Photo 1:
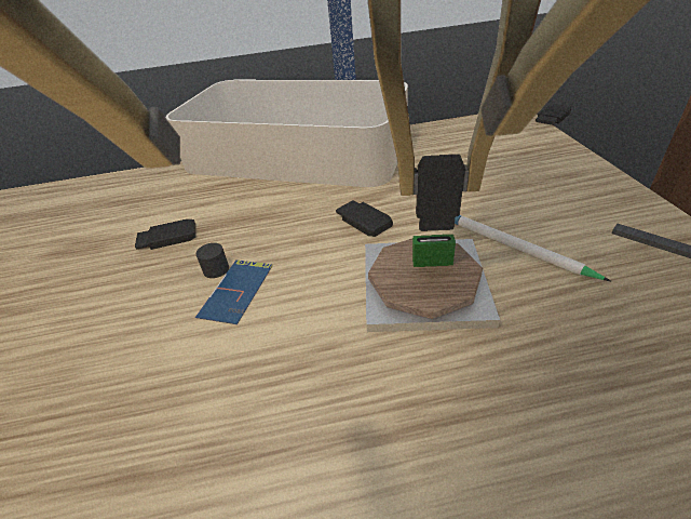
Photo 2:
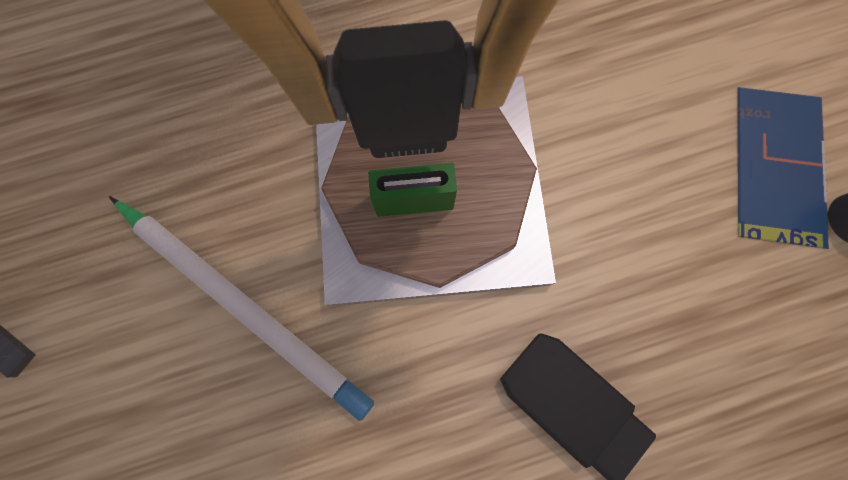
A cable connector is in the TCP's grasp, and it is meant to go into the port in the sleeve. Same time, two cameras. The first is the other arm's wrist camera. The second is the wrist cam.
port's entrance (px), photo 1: (433, 239)
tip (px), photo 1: (436, 228)
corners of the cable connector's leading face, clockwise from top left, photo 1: (418, 227), (453, 225), (454, 230), (419, 231)
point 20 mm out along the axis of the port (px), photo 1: (435, 216)
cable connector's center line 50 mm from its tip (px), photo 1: (441, 162)
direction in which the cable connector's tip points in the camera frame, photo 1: [0.08, 0.76, 0.64]
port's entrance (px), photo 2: (412, 180)
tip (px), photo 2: (408, 148)
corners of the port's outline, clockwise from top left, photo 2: (376, 176), (447, 169), (448, 185), (377, 191)
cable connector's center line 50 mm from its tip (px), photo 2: (398, 50)
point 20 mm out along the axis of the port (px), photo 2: (410, 157)
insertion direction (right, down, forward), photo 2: [0.02, 0.23, 0.97]
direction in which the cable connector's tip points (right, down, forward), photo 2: [0.02, 0.23, 0.97]
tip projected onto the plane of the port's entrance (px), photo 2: (410, 164)
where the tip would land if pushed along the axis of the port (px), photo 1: (435, 244)

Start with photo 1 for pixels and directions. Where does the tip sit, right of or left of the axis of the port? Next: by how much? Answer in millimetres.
right, 1.2 mm

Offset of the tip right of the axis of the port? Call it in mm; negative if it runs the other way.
+1.2

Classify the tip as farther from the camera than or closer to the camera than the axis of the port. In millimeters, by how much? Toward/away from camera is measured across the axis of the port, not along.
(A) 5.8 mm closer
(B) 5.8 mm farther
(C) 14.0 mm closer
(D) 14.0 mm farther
A

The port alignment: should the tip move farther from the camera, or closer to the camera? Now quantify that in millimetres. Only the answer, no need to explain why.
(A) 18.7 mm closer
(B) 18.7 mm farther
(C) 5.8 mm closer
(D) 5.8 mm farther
D

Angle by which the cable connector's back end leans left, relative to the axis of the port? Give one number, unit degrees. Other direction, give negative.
0
